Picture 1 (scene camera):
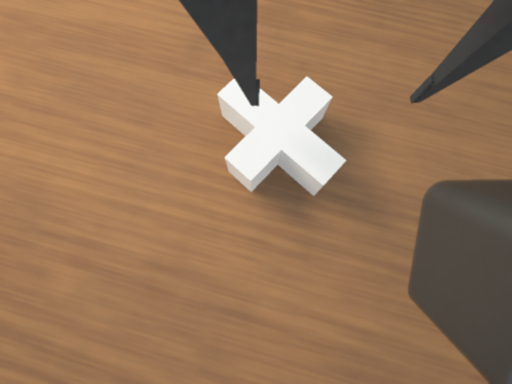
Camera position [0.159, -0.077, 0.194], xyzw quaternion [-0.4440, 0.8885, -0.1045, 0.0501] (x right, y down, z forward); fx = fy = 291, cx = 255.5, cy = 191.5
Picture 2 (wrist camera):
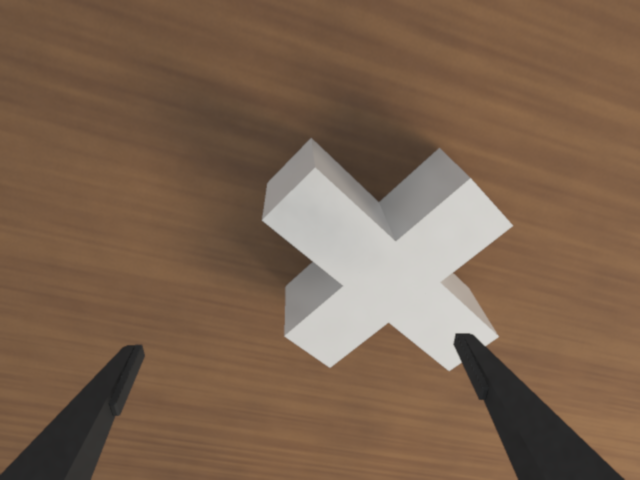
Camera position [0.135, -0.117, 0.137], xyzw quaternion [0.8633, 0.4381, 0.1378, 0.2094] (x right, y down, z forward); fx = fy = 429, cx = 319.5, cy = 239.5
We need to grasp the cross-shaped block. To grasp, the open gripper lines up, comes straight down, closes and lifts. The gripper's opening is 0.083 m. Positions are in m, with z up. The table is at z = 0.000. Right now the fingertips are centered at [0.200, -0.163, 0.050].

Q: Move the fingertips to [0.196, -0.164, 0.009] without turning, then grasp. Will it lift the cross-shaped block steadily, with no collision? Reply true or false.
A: false

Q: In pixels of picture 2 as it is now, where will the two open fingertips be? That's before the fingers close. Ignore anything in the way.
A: [167, 259] and [406, 253]

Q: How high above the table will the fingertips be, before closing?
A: 0.009 m

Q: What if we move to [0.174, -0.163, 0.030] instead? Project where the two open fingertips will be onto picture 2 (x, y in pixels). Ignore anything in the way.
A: [93, 243] and [390, 236]

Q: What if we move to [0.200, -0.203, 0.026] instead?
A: [80, 354] and [328, 345]

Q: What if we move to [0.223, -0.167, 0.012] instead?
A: [213, 318] and [438, 310]

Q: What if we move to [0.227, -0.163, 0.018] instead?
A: [227, 330] and [457, 322]

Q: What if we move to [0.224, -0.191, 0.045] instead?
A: [141, 426] and [405, 414]
